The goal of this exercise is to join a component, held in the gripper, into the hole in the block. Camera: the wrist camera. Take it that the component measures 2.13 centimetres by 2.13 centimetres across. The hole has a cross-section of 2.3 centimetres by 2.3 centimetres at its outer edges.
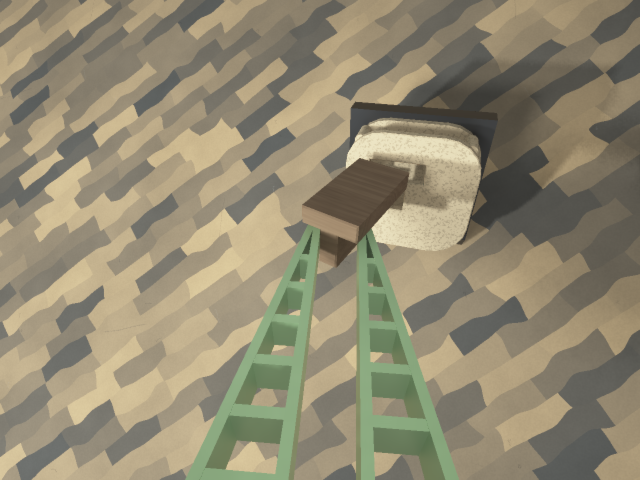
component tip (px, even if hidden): [381, 187]
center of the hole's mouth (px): [394, 186]
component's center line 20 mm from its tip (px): [357, 211]
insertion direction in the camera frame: [0.31, -0.60, 0.74]
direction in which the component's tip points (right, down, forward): [0.54, -0.53, 0.66]
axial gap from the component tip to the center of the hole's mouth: 8.7 mm
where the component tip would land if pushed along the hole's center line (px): [385, 177]

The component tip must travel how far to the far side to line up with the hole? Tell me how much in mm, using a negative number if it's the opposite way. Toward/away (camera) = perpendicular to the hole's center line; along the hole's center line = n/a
+2.8

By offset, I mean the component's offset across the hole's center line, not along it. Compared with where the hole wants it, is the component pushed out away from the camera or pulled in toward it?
Pulled in

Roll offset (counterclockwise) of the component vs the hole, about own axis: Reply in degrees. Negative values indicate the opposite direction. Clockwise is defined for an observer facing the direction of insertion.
-3

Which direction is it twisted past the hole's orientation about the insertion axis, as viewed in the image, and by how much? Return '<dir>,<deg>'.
clockwise,3

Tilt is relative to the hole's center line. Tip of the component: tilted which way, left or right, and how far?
15° to the right

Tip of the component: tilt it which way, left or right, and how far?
15° to the left
